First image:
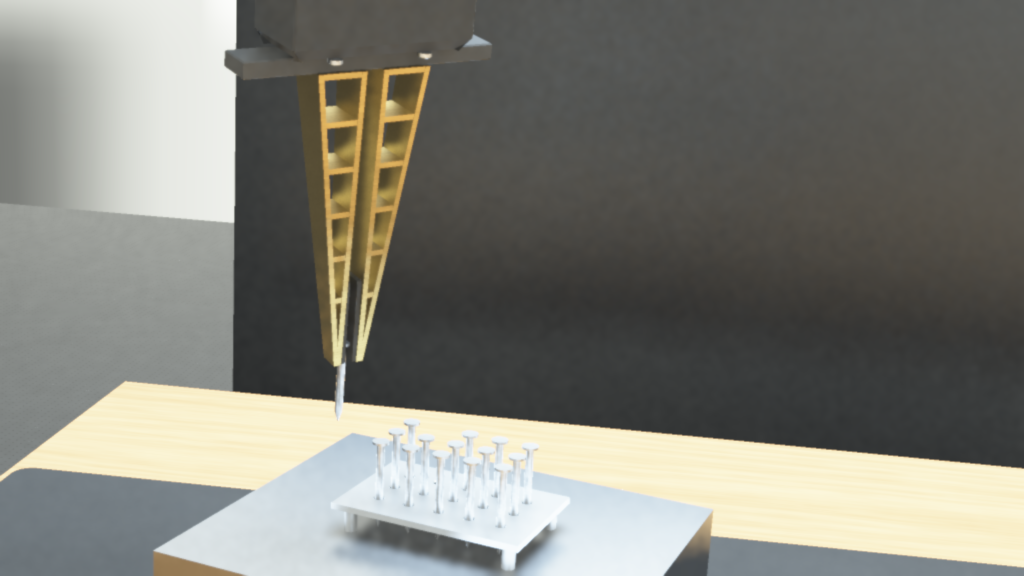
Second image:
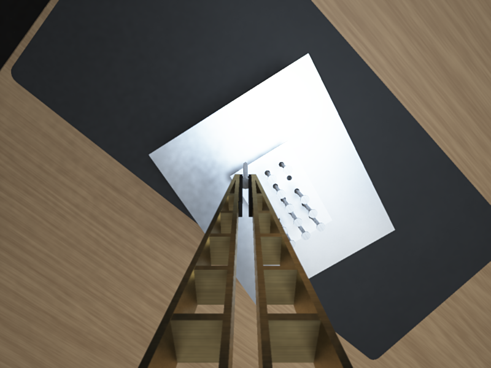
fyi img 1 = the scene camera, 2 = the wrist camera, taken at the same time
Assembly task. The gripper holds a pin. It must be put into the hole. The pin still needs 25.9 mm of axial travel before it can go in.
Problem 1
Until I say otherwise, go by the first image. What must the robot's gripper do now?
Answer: Tilt the pin's tail end 2.3° left and 11.0° to the far side, pivoting on its tip. Shift the pin 40 mm right and 4 mm to the far side. Then push it straight in.
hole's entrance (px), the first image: (438, 482)
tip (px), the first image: (337, 420)
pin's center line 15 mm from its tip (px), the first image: (339, 386)
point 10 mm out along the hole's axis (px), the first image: (439, 458)
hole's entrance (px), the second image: (289, 177)
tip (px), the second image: (245, 161)
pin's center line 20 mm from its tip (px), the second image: (245, 173)
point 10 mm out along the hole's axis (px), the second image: (292, 180)
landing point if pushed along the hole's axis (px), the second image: (243, 156)
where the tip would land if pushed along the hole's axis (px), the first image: (335, 483)
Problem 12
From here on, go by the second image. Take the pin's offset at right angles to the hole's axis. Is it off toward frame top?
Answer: Yes
